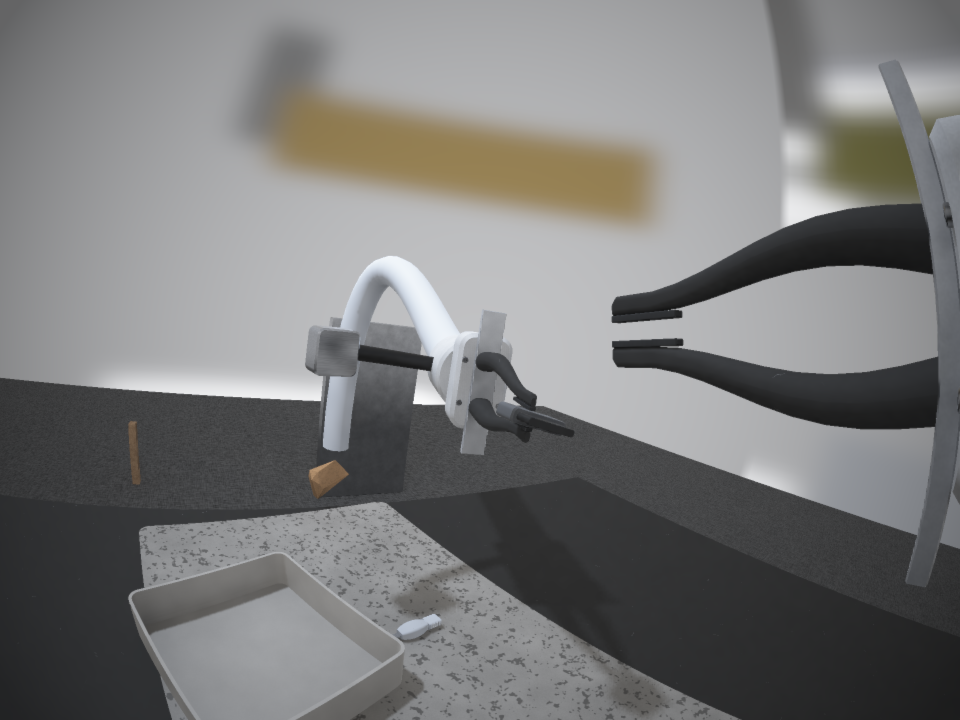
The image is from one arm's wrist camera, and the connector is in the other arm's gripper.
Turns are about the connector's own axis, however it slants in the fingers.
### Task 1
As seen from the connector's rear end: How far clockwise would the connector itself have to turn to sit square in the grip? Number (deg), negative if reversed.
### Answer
12.8
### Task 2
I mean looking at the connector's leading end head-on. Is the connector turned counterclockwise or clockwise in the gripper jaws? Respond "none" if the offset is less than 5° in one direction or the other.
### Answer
clockwise
